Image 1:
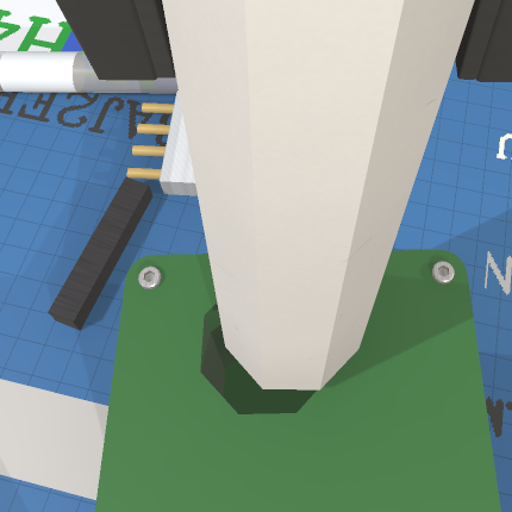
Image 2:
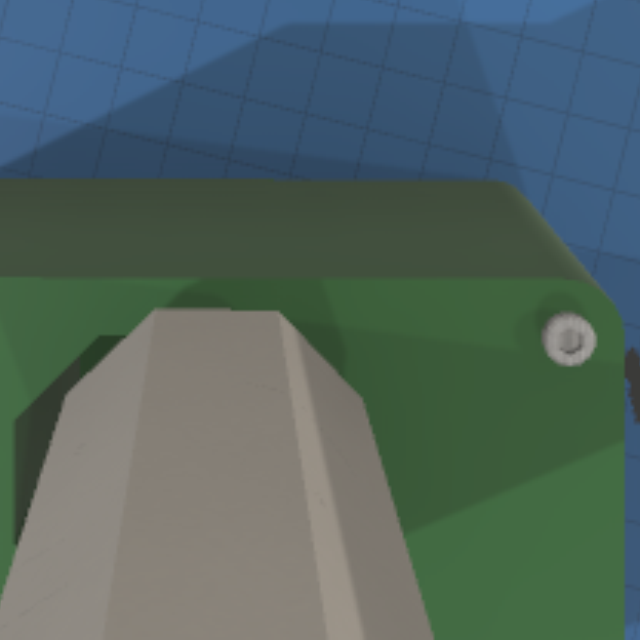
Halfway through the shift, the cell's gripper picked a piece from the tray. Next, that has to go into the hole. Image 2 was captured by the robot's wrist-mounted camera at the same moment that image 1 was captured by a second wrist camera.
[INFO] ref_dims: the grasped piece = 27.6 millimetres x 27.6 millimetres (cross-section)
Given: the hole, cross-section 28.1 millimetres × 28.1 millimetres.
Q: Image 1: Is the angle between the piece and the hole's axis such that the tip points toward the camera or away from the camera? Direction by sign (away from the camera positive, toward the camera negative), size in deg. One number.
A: -1

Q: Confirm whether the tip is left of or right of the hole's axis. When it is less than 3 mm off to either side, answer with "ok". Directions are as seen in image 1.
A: right

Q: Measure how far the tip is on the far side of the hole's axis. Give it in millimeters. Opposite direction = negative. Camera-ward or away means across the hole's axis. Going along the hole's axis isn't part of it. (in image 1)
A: 2.9

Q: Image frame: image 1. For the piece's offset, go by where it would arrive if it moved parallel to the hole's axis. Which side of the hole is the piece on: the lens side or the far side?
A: the far side

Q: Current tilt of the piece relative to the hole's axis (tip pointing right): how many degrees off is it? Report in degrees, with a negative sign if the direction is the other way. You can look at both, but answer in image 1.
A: -2

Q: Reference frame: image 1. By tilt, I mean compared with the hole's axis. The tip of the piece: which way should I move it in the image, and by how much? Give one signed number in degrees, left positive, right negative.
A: -2°
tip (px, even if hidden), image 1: (292, 320)
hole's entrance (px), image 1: (268, 341)
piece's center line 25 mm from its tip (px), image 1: (295, 278)
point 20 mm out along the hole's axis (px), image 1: (264, 312)
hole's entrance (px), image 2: (160, 482)
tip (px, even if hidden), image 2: (213, 455)
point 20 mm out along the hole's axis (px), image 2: (141, 576)
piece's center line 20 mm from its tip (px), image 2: (212, 543)
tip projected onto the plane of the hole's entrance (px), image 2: (214, 446)
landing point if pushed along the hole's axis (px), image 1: (293, 324)

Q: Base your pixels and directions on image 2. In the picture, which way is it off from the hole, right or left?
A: right

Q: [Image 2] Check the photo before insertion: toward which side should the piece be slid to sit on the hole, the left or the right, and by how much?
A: The left, 4.6 mm
